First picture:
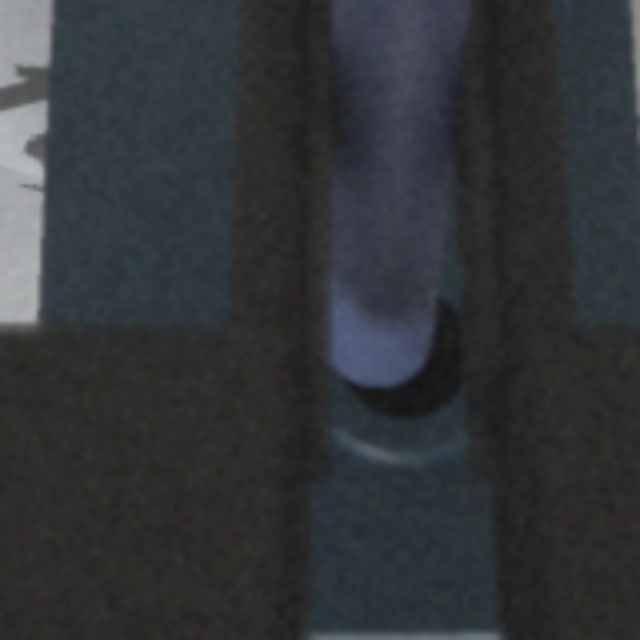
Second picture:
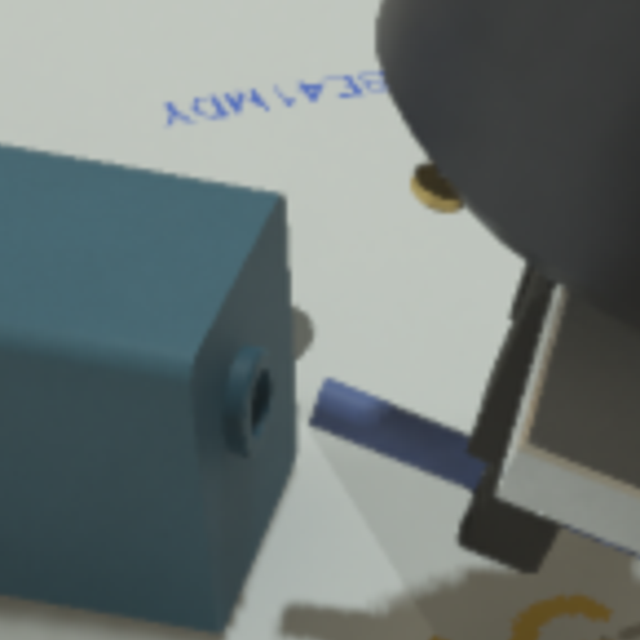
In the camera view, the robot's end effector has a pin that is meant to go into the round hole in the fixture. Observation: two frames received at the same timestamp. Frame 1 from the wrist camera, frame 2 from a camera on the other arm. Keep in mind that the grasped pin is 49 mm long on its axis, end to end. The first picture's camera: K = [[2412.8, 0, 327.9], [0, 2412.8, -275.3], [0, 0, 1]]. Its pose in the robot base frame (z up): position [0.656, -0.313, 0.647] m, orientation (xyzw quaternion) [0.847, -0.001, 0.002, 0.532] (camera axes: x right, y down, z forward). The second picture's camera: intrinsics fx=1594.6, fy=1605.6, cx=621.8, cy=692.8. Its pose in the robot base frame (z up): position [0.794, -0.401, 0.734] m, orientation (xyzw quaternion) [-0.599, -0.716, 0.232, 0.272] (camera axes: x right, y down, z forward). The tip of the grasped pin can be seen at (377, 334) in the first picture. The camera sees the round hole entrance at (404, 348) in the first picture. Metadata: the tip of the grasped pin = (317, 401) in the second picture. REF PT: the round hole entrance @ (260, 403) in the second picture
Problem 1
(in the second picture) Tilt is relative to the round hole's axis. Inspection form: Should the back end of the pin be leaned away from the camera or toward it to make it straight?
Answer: The back end should be leaned 9° toward the camera.

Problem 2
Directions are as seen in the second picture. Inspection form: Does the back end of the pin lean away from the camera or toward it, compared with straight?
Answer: The back end leans 9° away from the camera.

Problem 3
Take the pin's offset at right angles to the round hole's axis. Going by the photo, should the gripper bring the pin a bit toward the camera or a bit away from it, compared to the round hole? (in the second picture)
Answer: A bit toward the camera, 0.9 mm.

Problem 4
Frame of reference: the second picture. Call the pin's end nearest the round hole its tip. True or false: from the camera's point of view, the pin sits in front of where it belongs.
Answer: False

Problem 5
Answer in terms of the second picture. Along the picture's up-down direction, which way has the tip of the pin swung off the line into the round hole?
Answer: Upward
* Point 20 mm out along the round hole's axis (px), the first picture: (416, 263)
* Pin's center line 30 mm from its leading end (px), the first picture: (400, 14)
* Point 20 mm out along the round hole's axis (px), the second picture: (441, 435)
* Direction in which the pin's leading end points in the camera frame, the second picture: [-0.92, -0.35, -0.17]
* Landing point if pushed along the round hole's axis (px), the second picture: (264, 391)
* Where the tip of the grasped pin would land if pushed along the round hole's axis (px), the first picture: (375, 357)

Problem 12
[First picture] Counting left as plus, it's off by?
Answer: 1.6 mm
